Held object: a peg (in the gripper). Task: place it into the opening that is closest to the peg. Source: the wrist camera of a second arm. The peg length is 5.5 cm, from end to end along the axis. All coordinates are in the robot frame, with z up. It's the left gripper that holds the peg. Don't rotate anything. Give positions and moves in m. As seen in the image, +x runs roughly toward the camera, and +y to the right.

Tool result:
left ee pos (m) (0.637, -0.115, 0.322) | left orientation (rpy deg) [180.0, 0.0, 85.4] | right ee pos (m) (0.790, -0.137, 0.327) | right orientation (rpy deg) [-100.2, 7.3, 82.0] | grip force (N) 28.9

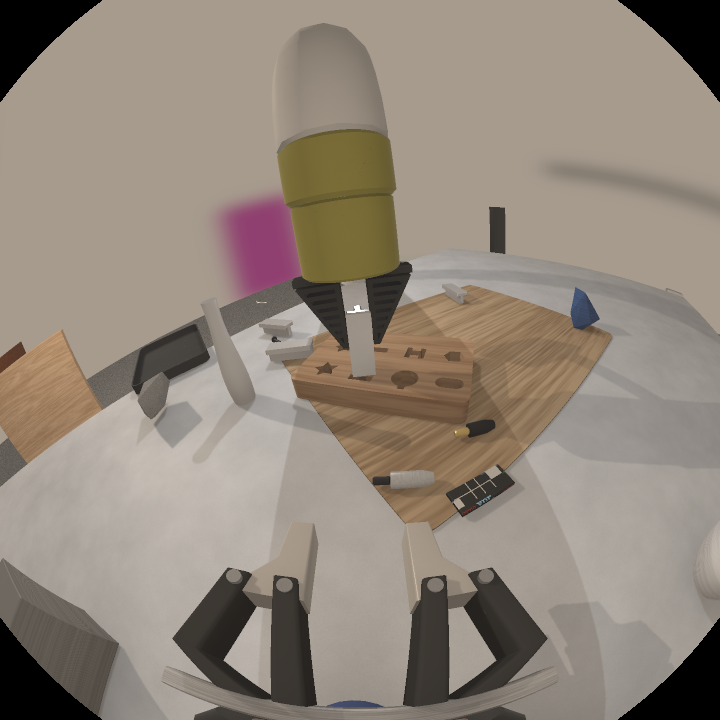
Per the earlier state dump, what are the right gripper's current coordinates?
(0.790, -0.137, 0.327)
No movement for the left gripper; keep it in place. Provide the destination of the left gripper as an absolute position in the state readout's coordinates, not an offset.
(0.637, -0.115, 0.322)
